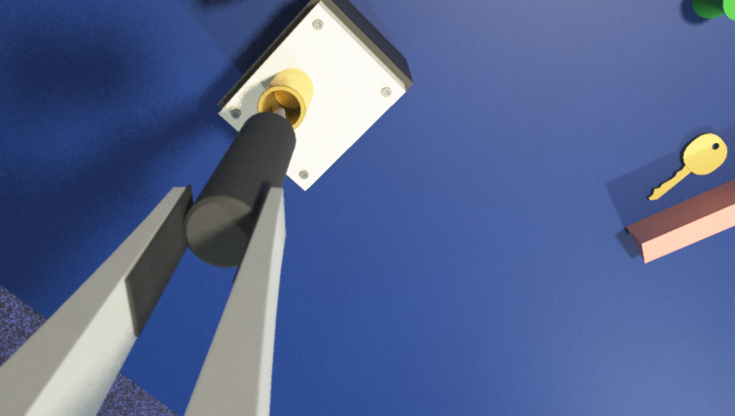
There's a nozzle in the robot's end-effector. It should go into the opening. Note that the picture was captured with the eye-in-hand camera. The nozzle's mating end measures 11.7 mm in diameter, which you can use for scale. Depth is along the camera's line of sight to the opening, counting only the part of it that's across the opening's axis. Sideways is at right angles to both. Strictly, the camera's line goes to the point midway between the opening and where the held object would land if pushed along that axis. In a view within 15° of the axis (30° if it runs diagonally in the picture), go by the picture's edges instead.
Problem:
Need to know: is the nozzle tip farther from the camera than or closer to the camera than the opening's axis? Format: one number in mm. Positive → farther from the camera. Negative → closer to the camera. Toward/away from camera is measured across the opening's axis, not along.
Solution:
0
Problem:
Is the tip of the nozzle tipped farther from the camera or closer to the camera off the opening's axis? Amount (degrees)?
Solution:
1.7 degrees closer
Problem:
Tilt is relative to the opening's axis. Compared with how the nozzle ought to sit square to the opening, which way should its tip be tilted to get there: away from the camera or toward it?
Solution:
Away from the camera
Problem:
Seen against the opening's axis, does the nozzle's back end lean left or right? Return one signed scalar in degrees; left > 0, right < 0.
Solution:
-1.2
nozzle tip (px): (281,111)
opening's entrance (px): (281,109)
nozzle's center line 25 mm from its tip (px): (271,132)
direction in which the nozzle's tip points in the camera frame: [0.01, -0.41, 0.91]
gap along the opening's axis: 0 mm
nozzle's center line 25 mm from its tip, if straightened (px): (271,129)
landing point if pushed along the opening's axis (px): (281,110)
